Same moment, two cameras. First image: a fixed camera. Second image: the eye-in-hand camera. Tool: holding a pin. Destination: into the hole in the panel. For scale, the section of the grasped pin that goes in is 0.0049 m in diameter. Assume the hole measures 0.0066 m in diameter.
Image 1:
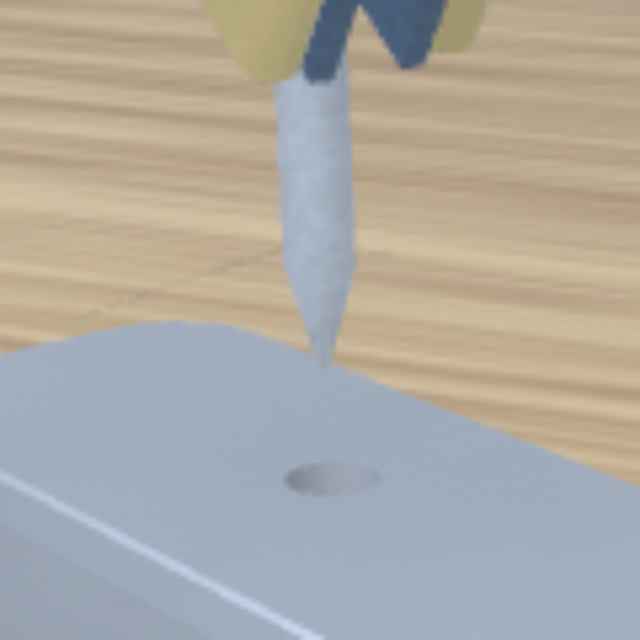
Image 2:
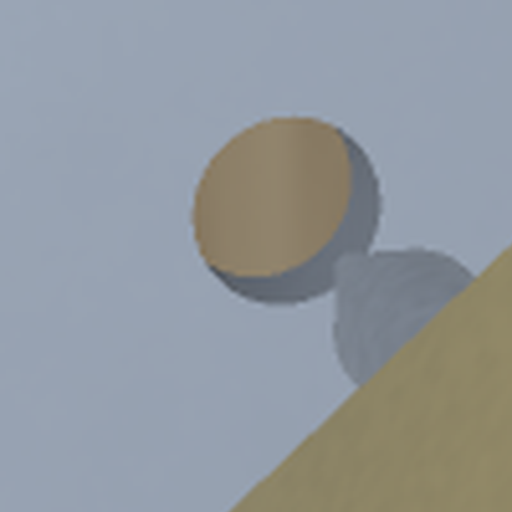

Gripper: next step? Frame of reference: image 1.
It's lined up and straight, so push it straight in.
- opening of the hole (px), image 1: [332, 478]
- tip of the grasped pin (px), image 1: [324, 367]
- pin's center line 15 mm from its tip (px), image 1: [314, 152]
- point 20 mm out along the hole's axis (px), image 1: [321, 195]
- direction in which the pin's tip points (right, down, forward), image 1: [0.05, 0.97, 0.22]
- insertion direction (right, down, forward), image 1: [0.04, 0.97, 0.22]
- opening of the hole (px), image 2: [287, 211]
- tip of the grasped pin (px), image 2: [346, 265]
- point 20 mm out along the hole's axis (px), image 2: [462, 376]
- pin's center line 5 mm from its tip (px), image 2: [389, 306]
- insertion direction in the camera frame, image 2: [-0.31, -0.26, 0.92]
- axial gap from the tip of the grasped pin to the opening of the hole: 8.0 mm
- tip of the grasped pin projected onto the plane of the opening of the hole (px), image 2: [282, 204]
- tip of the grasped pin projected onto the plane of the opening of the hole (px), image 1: [328, 478]
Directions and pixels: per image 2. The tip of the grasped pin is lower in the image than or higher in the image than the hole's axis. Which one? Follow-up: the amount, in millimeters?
higher, 0.2 mm
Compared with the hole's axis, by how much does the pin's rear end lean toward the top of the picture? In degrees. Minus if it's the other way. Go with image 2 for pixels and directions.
0
